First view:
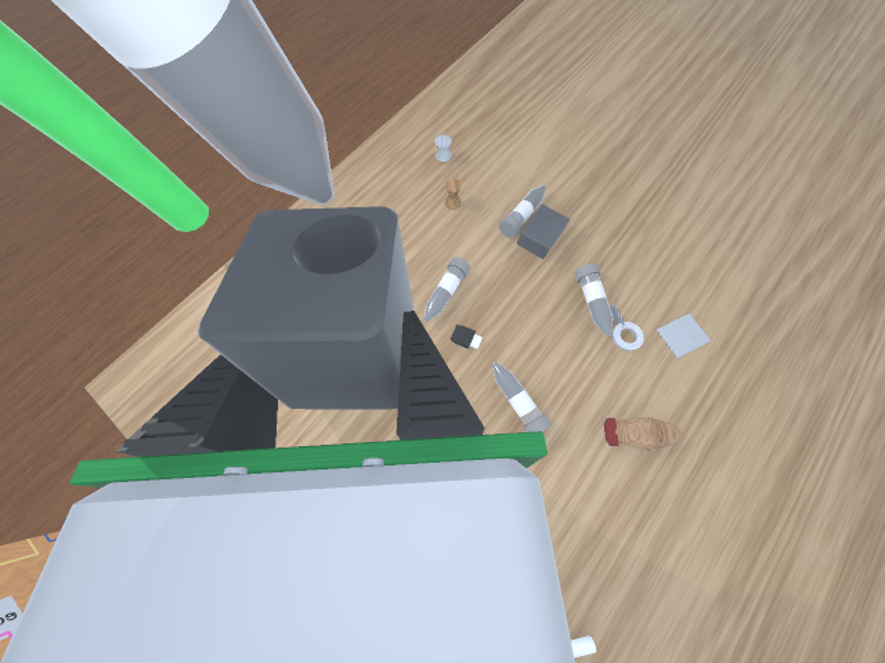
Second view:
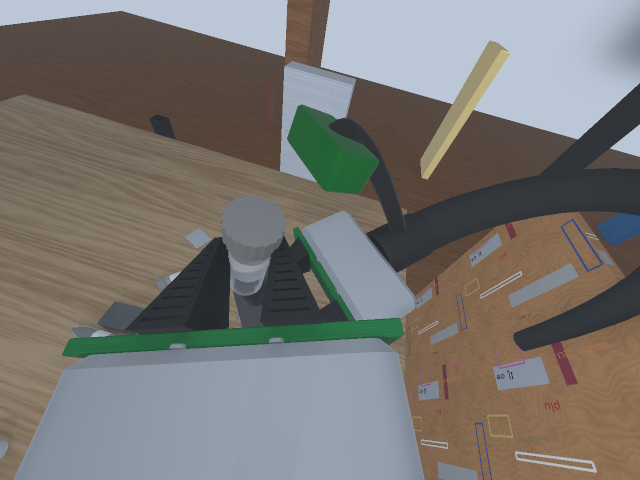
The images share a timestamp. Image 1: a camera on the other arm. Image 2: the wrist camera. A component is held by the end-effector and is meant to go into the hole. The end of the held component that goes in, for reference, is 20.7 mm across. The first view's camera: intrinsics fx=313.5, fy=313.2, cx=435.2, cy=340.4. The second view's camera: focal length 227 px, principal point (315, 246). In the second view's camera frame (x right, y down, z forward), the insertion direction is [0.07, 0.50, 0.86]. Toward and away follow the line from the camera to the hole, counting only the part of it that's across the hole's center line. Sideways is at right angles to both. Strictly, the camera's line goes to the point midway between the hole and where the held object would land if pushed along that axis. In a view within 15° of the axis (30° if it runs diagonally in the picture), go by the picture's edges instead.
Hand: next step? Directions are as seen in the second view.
Swing the component's back end 22° left, pivoting on its tip. Move the component 5.1 mm right and 3.3 mm up in the image. Then push it straight in.
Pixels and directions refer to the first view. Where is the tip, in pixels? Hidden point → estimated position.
(325, 197)
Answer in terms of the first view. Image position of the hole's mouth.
(336, 242)
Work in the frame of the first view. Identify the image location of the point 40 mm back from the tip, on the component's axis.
(179, 20)
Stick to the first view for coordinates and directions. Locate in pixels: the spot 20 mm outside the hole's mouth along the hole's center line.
(309, 172)
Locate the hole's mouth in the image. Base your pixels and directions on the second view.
(256, 290)
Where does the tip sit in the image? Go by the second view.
(244, 289)
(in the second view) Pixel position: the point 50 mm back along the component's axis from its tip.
(249, 258)
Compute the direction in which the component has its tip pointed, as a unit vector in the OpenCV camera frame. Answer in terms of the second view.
[-0.30, 0.49, 0.82]
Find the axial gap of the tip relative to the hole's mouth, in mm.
10.0 mm
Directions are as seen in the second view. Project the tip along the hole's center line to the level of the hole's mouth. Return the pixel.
(249, 294)
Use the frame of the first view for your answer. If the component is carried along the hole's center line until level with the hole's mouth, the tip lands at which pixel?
(337, 228)
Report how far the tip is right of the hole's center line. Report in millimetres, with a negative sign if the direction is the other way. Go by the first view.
1.6
